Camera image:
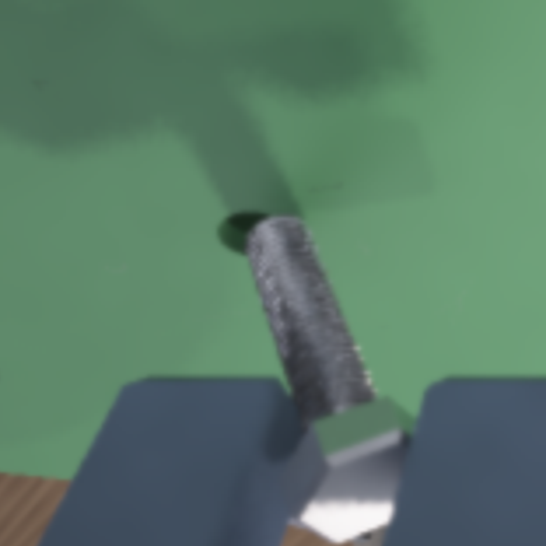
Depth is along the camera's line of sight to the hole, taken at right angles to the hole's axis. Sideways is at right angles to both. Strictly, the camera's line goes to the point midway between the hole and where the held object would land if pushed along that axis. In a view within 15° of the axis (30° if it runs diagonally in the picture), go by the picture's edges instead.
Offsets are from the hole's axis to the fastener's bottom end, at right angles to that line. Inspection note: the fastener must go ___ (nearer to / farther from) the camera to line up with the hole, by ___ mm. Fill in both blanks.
Farther from, 2.4 mm
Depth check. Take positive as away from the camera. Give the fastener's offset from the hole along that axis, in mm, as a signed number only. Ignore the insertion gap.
-2.4
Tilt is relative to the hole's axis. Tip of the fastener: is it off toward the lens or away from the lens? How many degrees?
Away from the lens, 15°
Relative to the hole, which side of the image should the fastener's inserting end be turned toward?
Right
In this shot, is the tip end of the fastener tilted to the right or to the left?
It's tilted to the left.
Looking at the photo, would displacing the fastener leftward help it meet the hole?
Yes
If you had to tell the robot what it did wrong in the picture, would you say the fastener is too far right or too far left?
I'd say it's too far right.
